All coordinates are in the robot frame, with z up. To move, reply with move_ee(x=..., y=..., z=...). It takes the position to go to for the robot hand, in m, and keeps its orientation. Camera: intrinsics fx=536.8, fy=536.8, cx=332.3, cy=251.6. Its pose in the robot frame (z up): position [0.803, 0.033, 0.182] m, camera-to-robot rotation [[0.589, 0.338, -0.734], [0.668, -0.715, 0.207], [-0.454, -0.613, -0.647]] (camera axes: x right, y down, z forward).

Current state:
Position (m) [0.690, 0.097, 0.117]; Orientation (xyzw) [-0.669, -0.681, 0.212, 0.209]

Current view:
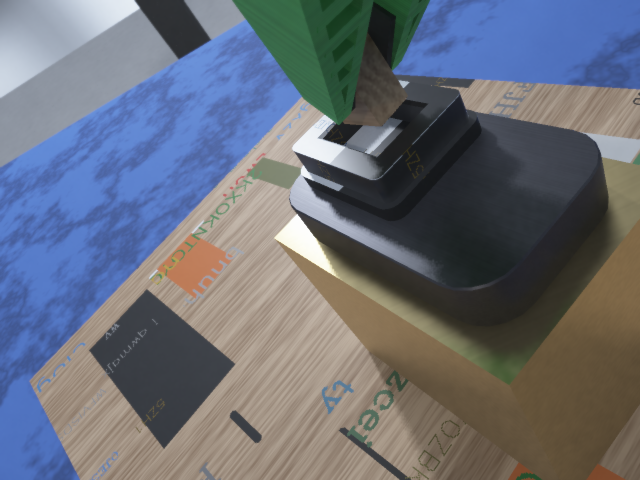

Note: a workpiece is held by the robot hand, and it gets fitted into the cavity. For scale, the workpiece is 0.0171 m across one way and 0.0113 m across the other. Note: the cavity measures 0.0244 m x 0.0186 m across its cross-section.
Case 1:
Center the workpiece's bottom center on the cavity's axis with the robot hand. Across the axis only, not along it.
move_ee(x=0.689, y=0.094, z=0.117)

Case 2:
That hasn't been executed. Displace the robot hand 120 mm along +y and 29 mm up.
move_ee(x=0.690, y=0.217, z=0.146)
